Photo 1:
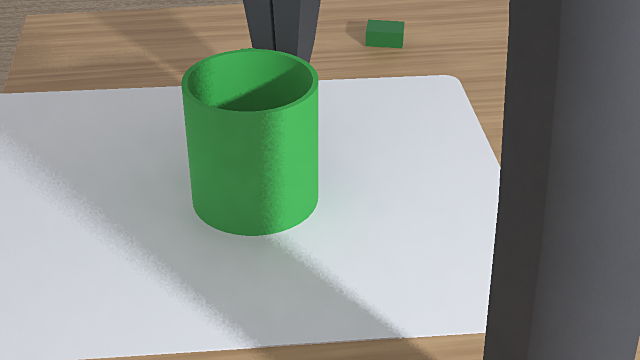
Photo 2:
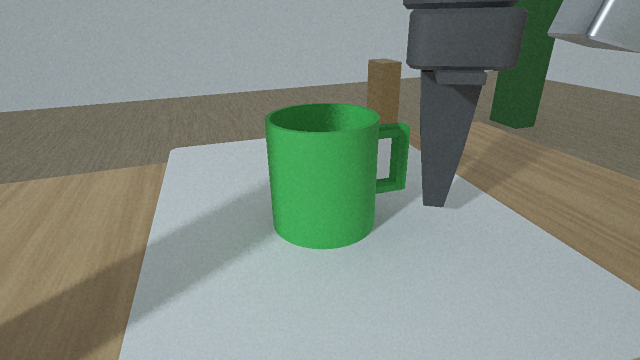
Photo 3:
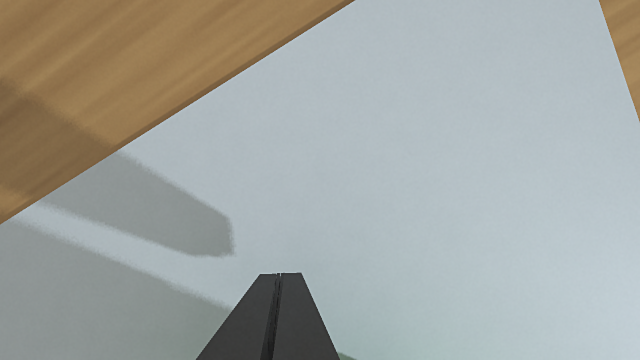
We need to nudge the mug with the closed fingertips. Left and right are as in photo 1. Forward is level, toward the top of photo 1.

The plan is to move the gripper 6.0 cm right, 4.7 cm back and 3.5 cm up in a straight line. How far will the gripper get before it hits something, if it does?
All the way
